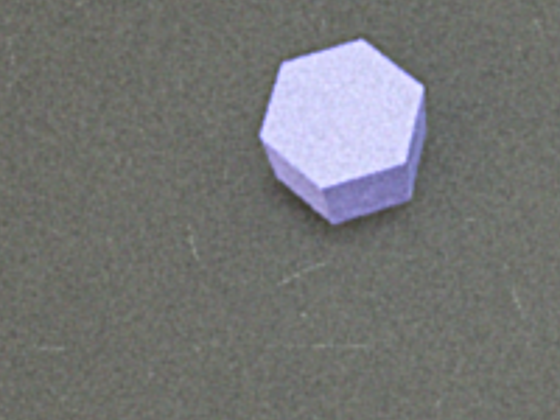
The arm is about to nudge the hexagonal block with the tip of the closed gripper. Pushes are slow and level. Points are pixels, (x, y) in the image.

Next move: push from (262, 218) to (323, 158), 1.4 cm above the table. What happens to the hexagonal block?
It slides along with almost no turn.
